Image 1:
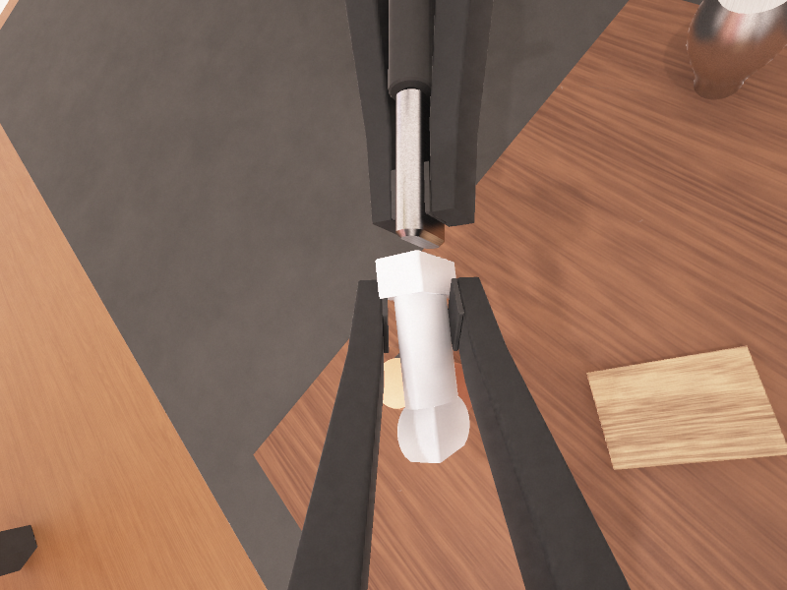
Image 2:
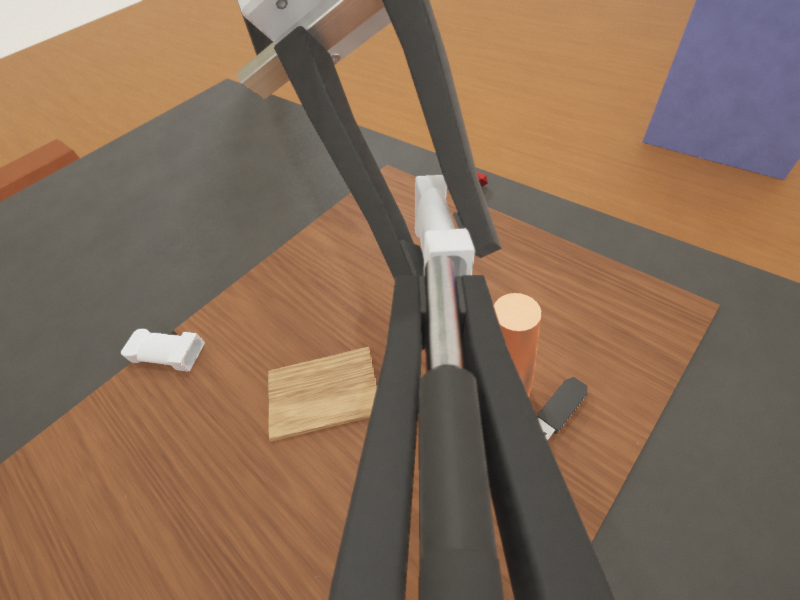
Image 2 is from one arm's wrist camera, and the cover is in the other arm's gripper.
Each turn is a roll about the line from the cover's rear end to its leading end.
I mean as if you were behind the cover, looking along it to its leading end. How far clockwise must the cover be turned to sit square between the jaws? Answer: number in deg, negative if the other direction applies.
31

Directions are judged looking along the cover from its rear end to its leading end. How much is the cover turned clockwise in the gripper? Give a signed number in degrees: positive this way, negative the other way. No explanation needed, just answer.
-31
